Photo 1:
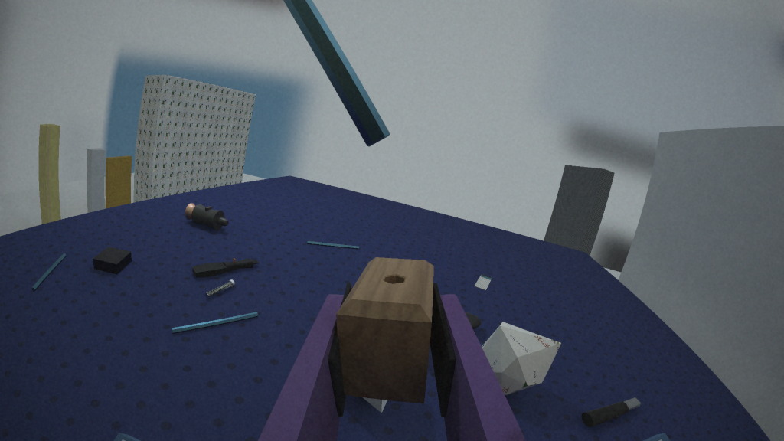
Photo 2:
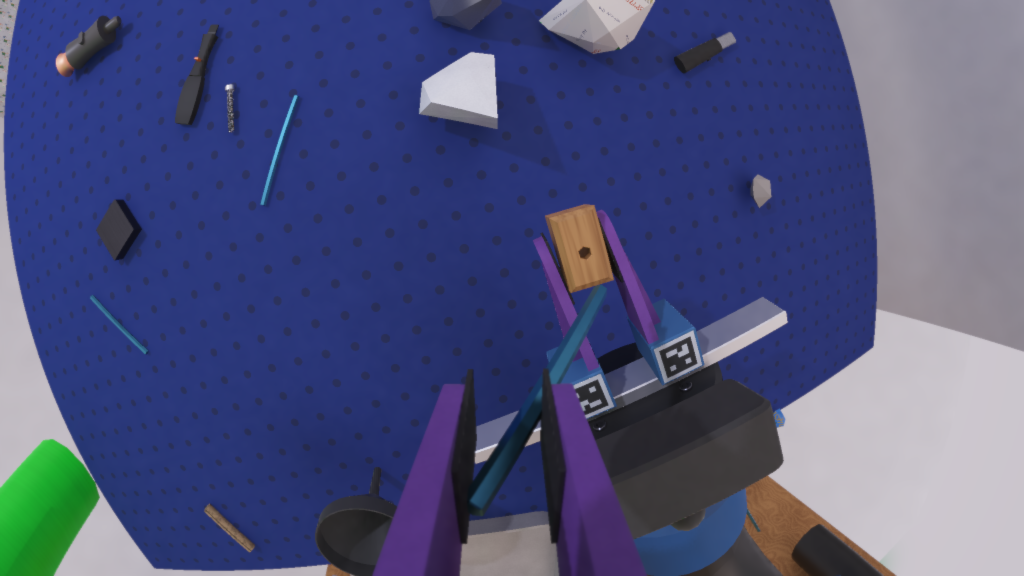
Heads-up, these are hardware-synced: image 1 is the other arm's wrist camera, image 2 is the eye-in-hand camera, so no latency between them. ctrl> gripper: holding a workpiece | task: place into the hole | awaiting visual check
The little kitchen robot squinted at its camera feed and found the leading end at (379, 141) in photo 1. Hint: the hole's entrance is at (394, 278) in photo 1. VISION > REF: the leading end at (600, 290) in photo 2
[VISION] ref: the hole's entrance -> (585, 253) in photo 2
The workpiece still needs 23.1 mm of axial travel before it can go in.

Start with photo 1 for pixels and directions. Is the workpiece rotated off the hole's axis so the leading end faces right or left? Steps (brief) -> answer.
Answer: Leading end at (379, 141)
20 mm back along its center line: (314, 28)
If it were straight, that would be at (381, 13)
The difference has a component of 66.3 px left
At about 6.72 px/mm, that's 66.3 / 6.72 = 9.9 mm
Its tail end leans asin(9.9 / 20) = 30° that way, so its leading end points right
Final answer: right
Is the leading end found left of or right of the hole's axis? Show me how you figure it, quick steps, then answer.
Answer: Leading end at (379, 141), hole at (394, 278)
Gap along the axis ≈ 23.1 mm
Pushed straight in, it lands at (378, 291)
Its miss has a component of 15.9 px left
Scale that way ≈ 6.02 px/mm
Offset = 15.9 / 6.02 = 2.6 mm
Final answer: left
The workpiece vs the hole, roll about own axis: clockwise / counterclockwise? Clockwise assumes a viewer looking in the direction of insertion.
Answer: clockwise
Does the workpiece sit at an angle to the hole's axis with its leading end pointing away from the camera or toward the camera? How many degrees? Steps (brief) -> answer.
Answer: If it were straight, the workpiece would be seen about 93° from end-on
It's seen about 90° from end-on
Its tail end leans 93 - 90 = 3° toward the camera, so its leading end points away from the camera
Final answer: 3° away
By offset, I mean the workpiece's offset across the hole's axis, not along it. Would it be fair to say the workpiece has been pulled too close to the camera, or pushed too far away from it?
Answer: pulled
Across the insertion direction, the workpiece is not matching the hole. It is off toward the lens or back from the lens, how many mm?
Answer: Toward the lens, 5.5 mm.
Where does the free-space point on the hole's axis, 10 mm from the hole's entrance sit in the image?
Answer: (395, 222)
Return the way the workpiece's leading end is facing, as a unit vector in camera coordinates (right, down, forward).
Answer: [0.48, 0.85, 0.24]
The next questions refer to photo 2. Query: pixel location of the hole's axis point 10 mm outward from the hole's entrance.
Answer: (591, 258)
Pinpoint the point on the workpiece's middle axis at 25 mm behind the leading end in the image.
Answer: (568, 348)
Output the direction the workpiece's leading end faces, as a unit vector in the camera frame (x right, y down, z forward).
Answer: [0.42, -0.44, 0.79]
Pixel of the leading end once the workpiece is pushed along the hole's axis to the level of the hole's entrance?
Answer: (584, 273)
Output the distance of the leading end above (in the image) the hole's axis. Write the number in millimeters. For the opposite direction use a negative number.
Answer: -6.1
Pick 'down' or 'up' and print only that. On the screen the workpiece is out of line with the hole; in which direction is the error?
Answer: down
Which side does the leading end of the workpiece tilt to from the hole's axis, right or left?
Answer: right
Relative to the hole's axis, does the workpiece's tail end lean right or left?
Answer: left
